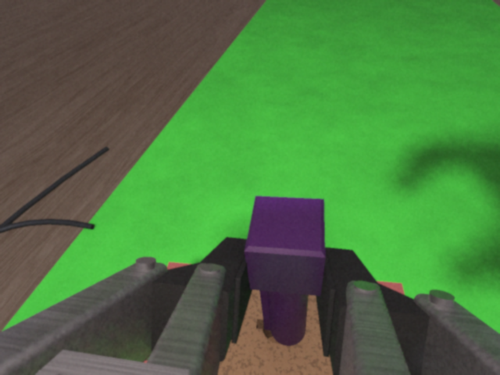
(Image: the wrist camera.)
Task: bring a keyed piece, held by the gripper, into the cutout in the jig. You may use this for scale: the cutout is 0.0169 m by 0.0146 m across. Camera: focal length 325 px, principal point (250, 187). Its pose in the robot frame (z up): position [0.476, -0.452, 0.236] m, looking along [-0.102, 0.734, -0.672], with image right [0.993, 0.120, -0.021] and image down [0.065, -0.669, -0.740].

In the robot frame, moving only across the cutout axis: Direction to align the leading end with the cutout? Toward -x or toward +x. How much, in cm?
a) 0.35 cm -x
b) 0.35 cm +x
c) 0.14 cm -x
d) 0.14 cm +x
a

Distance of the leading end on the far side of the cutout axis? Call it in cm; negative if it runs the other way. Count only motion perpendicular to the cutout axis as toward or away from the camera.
-0.19

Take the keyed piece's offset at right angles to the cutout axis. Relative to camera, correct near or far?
Far

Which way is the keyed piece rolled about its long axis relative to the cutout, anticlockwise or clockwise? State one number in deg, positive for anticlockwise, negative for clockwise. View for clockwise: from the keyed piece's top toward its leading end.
-2

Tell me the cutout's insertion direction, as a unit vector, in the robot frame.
[0.00, 0.00, -1.00]

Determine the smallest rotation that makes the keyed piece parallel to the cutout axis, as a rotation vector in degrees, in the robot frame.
[-2, 4, 0]

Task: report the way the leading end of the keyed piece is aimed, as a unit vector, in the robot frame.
[0.06, 0.03, -1.00]

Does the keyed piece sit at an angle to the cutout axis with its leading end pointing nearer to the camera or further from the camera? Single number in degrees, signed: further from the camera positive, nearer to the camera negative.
2

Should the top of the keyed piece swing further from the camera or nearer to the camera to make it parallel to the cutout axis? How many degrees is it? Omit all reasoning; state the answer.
Further, 2°
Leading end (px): (288, 328)
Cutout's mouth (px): (279, 326)
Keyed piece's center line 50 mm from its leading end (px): (287, 257)
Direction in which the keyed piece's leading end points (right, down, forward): [0.08, 0.73, 0.68]
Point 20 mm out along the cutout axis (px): (281, 302)
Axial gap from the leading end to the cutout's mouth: 0.32 cm
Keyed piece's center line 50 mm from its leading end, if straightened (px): (297, 254)
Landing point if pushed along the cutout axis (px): (287, 332)
